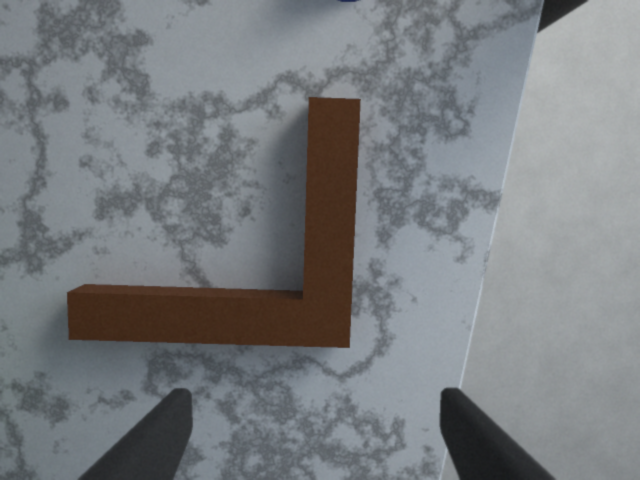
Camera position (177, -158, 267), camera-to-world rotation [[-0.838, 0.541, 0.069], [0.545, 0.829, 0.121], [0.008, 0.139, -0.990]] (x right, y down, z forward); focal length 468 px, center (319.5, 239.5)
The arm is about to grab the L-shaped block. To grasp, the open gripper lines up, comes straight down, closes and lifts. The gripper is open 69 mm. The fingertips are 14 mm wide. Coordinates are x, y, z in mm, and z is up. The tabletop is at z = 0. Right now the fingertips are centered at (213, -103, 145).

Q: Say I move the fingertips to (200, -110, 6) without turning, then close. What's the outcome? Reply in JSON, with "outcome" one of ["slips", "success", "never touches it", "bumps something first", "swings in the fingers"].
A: {"outcome": "success"}
